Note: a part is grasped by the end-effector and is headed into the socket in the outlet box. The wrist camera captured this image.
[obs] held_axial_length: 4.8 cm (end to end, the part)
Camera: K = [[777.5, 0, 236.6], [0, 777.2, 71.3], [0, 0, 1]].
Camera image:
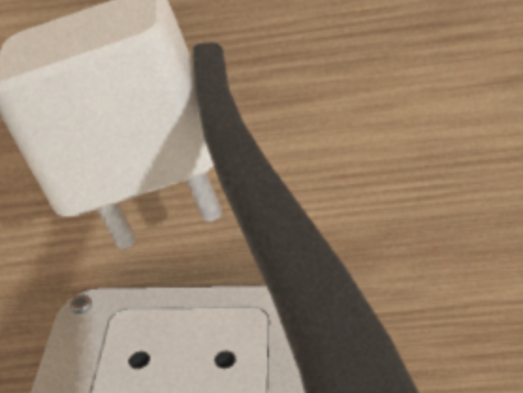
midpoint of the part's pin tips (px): (169, 229)
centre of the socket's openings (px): (182, 359)
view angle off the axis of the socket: 40°
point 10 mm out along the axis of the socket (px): (176, 327)
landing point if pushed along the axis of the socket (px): (186, 331)
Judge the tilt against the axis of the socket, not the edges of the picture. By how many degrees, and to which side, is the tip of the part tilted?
13° to the right
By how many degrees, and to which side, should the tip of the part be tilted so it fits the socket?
13° to the left
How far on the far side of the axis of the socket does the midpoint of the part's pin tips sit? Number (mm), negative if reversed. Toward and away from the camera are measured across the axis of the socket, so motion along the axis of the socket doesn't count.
+7.6
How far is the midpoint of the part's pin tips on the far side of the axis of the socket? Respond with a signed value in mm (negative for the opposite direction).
+7.6
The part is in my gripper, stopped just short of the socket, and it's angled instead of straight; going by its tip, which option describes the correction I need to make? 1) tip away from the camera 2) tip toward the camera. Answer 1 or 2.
1
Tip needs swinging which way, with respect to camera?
Away from the camera.
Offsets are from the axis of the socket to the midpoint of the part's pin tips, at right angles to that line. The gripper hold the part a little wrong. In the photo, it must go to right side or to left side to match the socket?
Left side
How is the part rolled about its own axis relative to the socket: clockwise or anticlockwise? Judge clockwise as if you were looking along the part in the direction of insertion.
anticlockwise
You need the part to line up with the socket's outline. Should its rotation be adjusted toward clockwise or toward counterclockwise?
It should be adjusted toward clockwise.
